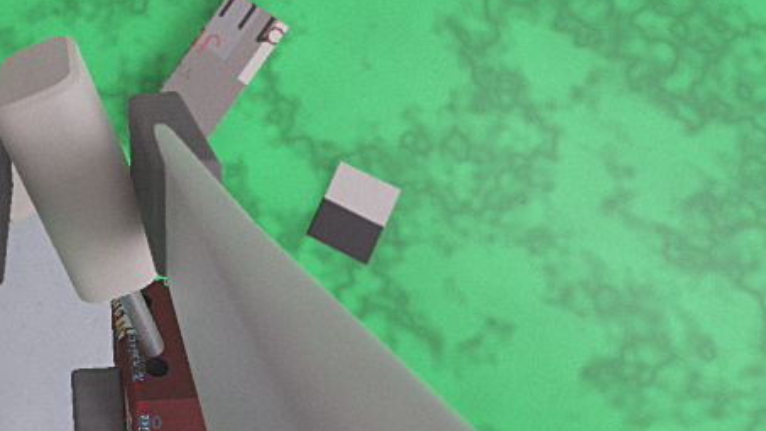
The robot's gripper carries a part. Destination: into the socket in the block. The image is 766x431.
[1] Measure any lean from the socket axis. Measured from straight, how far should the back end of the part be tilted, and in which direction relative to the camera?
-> 3°, away from the camera
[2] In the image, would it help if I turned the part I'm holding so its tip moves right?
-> No
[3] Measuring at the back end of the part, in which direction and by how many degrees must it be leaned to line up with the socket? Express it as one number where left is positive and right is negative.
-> -20°
